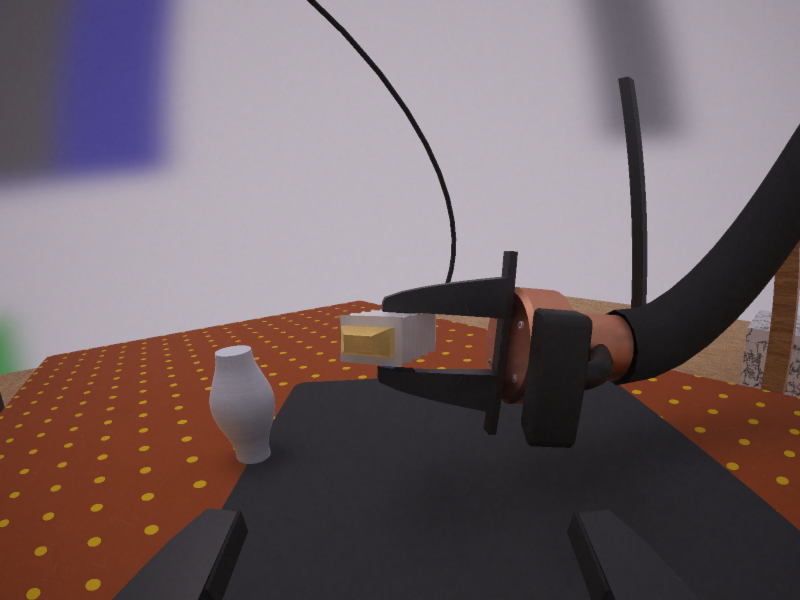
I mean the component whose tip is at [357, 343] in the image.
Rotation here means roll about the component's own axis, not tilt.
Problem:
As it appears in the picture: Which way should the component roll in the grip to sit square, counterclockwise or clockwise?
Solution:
clockwise

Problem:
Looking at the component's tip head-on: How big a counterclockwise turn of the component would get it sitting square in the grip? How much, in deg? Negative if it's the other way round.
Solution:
-6
